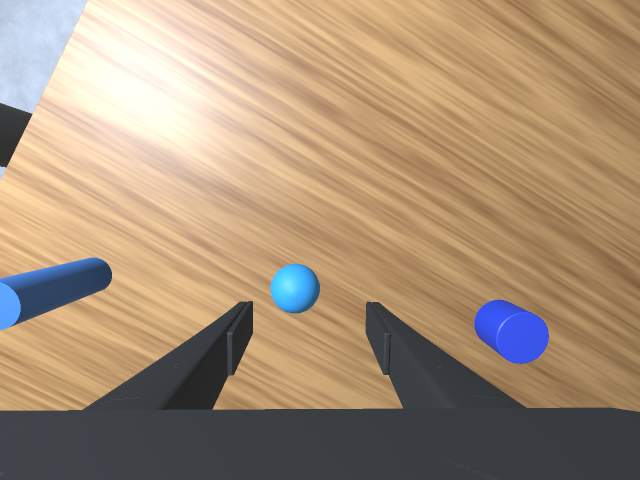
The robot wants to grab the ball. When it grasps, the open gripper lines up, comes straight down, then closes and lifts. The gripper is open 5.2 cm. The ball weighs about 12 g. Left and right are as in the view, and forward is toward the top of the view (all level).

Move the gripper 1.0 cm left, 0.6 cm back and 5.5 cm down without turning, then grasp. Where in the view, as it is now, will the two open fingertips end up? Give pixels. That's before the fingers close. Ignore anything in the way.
(253, 296) and (335, 297)

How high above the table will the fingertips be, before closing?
3.3 cm

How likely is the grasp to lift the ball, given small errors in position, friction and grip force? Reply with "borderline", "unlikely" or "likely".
unlikely
